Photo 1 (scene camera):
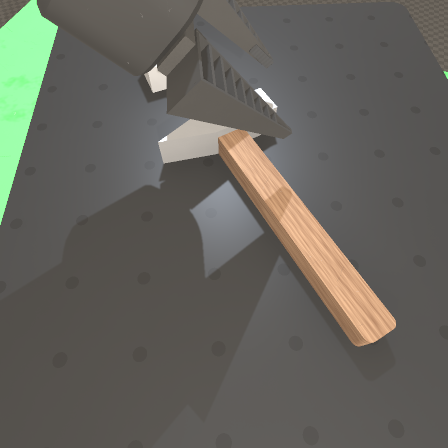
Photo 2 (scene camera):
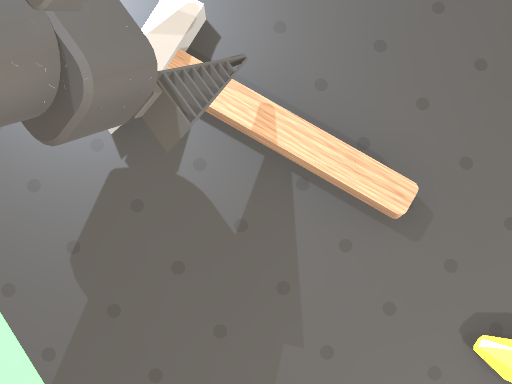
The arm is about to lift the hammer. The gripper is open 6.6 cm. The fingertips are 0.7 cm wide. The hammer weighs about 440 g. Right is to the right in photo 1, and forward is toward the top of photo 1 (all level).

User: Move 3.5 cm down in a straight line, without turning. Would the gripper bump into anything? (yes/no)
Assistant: yes
